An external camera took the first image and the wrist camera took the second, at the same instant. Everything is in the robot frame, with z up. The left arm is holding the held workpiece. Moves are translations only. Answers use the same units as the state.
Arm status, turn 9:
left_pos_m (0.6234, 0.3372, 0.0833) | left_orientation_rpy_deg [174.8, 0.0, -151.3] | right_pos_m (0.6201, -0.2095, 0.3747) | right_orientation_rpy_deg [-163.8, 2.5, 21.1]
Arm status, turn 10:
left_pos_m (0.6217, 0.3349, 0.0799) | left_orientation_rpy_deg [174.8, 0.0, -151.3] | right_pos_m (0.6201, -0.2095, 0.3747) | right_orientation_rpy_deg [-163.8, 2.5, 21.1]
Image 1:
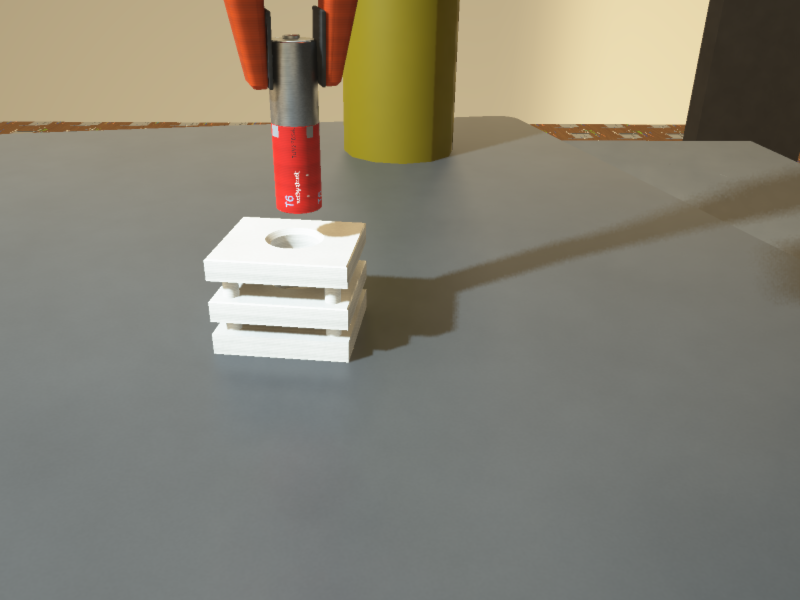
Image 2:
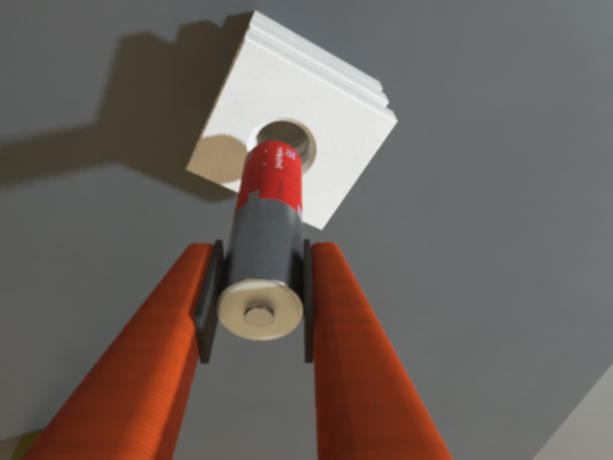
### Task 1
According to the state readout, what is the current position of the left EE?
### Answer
(0.6217, 0.3349, 0.0799)
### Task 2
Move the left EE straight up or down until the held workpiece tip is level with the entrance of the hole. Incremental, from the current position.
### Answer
(0.0000, 0.0000, -0.0102)
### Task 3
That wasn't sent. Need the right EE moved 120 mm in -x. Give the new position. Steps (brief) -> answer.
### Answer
Now at (0.6201, -0.2095, 0.3747)
Move by (-0.1200, 0.0000, 0.0000)
x: 0.6201 - 0.1200 = 0.5001
y: -0.2095 + 0.0000 = -0.2095
z: 0.3747 + 0.0000 = 0.3747
=> (0.5001, -0.2095, 0.3747)
